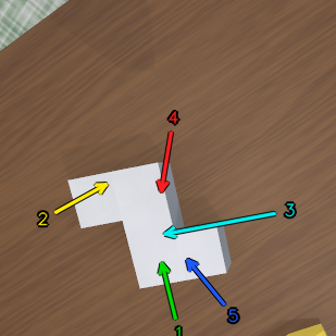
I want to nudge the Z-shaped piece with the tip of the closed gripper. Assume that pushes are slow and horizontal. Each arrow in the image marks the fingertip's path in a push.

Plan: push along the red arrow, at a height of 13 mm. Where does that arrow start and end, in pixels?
From (171, 132) to (161, 190)

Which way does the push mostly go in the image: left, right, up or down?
down

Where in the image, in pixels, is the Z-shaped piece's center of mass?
(155, 224)

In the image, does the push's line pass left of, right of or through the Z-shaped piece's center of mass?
Through it

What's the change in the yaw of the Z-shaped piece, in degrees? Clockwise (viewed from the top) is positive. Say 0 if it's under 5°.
0
